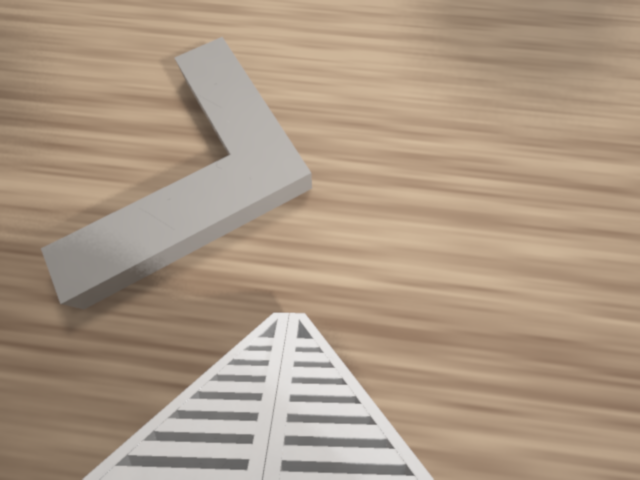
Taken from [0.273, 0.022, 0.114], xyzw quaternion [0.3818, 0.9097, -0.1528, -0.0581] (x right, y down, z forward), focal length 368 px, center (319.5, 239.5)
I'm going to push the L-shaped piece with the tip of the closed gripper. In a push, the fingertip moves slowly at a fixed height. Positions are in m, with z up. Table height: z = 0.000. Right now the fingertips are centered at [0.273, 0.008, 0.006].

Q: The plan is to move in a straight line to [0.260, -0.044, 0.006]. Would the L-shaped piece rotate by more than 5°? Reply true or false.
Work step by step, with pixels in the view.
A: The push goes from [289, 329] to [208, 185].
In the view, it goes mostly up.
The center of mass is at [203, 171].
The push's line passes through the center of mass.
Pushing up, through the center of mass, slides it with almost no turn.
Answer: false
